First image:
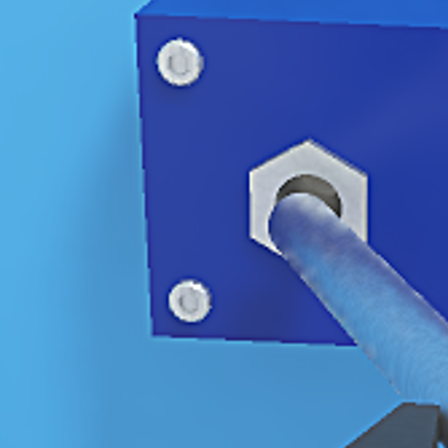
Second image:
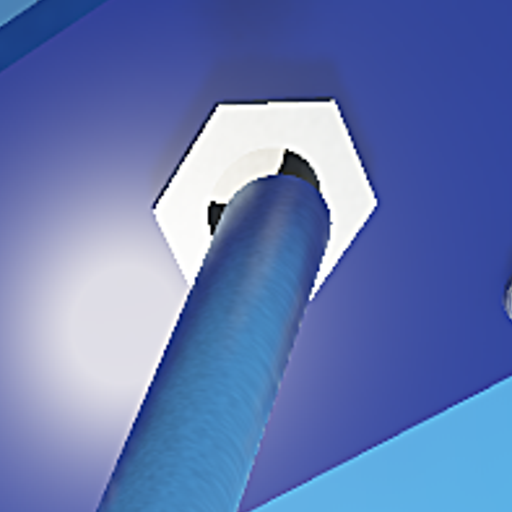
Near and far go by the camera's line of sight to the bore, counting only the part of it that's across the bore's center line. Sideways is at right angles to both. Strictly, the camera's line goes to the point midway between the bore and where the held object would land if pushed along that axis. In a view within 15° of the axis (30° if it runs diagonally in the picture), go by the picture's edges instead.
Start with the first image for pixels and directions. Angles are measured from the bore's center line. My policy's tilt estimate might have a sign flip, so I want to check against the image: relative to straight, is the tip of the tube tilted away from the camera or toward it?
The tip is tilted away from the camera.
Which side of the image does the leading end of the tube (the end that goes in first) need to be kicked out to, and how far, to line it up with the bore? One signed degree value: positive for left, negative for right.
-17°
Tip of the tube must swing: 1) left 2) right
2
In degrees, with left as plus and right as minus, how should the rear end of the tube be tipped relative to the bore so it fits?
+17°
